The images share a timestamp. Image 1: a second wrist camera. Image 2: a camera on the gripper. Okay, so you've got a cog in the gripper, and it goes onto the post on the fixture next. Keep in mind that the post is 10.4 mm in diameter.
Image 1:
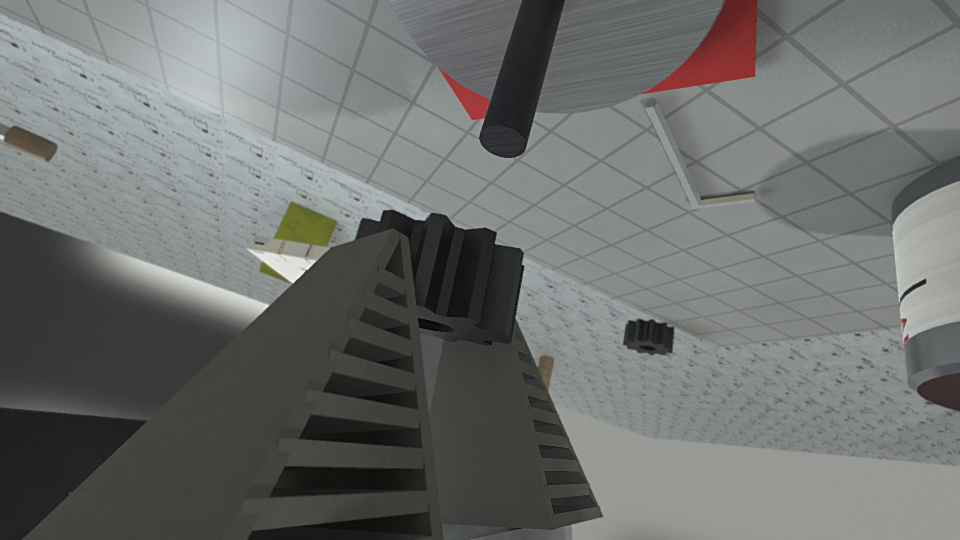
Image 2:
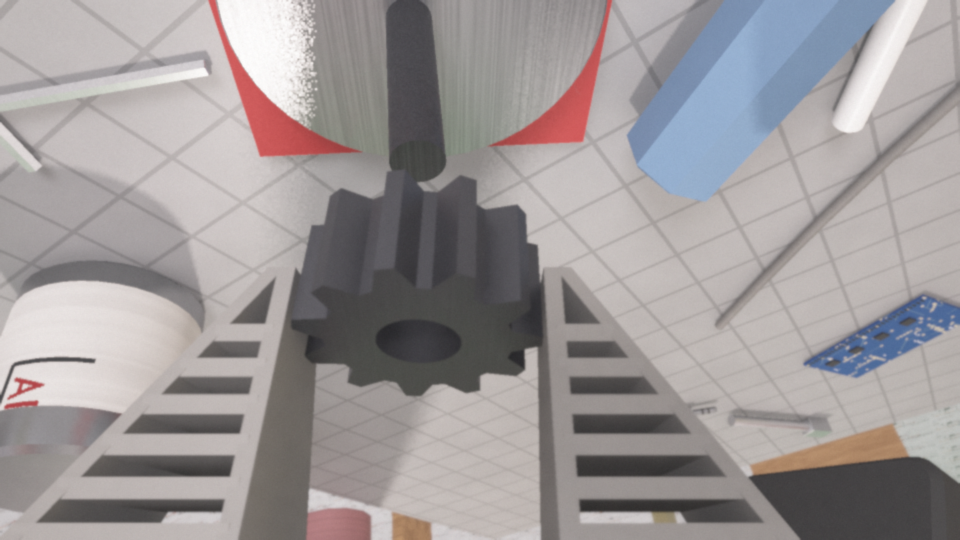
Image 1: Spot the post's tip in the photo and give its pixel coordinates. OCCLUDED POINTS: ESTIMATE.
[502, 142]
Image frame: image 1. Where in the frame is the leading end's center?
[442, 247]
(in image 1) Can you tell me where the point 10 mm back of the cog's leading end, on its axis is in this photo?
[431, 295]
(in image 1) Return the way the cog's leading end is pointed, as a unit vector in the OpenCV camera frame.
[0.19, -0.94, 0.29]
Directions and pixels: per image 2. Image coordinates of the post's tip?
[417, 162]
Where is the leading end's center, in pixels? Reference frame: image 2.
[425, 250]
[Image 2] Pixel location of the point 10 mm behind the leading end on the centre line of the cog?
[421, 306]
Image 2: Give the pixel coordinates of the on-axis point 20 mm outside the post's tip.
[423, 247]
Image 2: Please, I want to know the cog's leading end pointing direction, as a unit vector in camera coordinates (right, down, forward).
[0.00, -0.81, 0.59]
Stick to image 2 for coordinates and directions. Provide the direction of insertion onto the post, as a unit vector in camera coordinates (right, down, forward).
[-0.11, -0.80, 0.59]
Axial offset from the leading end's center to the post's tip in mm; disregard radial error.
25.9 mm
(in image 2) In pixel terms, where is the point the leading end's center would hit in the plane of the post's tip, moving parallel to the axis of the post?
[417, 134]
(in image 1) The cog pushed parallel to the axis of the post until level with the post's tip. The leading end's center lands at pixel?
[475, 144]
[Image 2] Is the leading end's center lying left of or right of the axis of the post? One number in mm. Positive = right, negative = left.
0.3
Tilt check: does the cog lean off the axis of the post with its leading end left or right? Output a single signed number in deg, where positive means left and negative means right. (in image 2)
-6.3
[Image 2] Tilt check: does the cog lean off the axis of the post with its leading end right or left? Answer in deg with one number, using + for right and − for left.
6.3
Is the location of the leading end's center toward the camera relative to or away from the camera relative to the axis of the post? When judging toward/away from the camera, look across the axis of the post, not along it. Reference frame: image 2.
Toward
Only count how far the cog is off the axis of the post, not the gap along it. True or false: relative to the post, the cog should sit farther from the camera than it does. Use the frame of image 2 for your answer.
True
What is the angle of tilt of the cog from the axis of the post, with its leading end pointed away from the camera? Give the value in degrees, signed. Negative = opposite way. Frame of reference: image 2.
-0.5
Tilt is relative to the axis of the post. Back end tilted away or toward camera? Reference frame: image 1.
away
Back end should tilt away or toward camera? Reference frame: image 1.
toward
